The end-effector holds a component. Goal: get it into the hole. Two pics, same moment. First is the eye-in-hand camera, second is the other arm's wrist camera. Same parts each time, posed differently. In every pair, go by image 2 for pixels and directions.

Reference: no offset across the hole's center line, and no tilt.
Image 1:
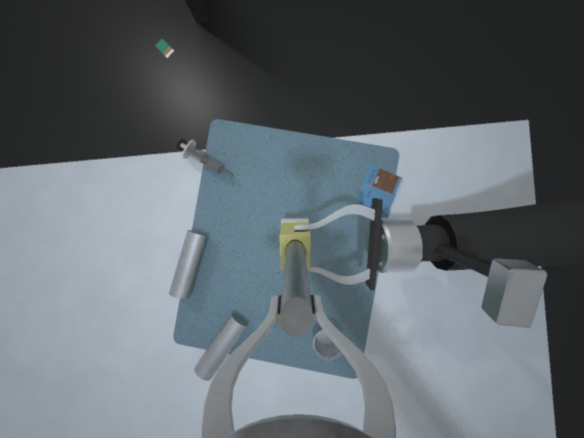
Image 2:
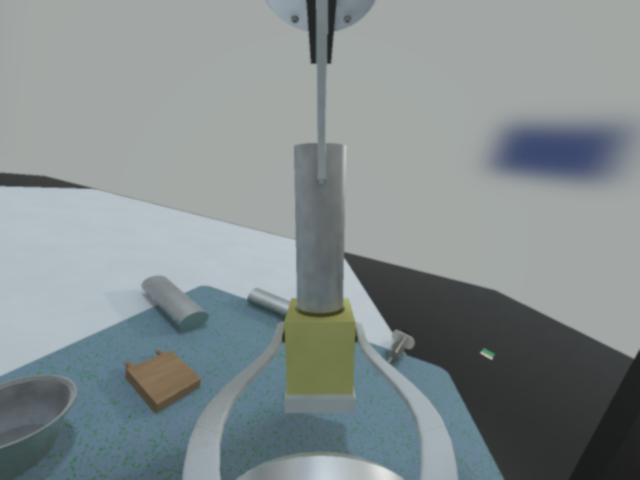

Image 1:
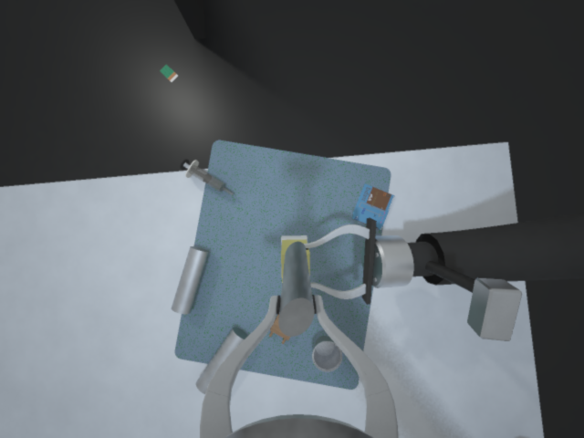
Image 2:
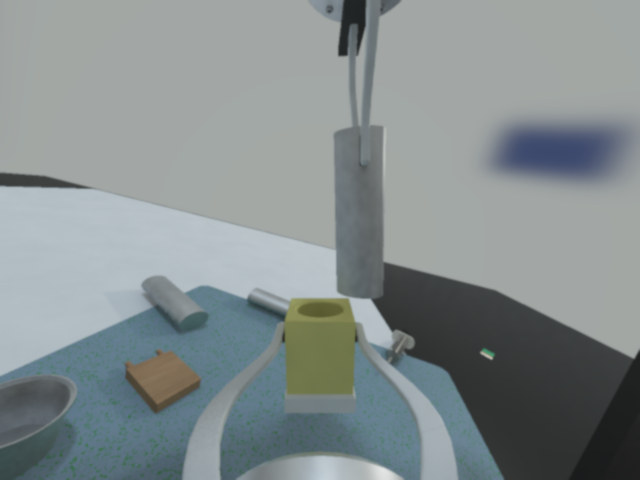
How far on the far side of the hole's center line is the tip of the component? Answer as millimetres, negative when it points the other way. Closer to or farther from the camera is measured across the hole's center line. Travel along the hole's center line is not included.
+2.9
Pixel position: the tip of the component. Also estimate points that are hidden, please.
(359, 291)
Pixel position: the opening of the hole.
(320, 308)
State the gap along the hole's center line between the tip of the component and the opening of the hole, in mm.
12.0

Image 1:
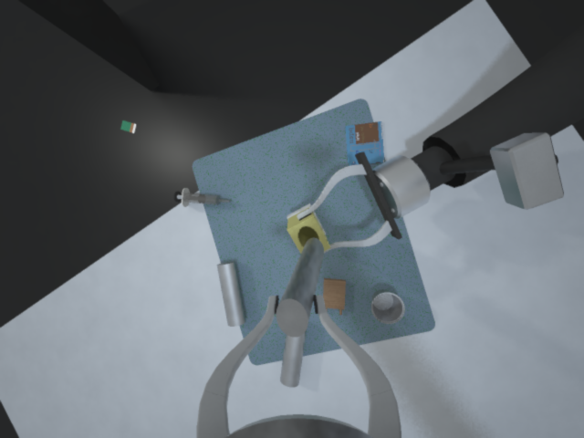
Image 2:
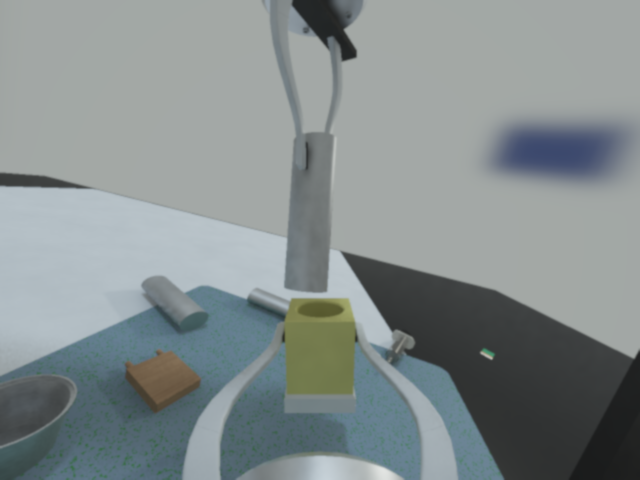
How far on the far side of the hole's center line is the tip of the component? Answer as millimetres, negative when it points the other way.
+0.5
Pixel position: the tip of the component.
(305, 289)
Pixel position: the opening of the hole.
(320, 308)
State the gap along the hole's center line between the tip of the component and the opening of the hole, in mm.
14.3
